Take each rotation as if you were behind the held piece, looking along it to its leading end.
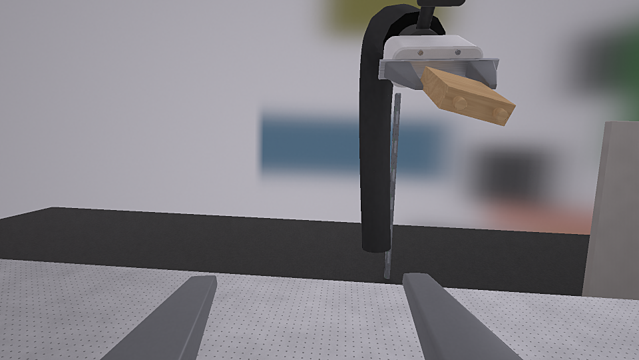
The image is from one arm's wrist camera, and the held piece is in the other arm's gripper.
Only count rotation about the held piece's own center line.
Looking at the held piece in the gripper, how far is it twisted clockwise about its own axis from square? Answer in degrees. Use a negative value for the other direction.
-16
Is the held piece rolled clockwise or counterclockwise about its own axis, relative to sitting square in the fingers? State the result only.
Counterclockwise
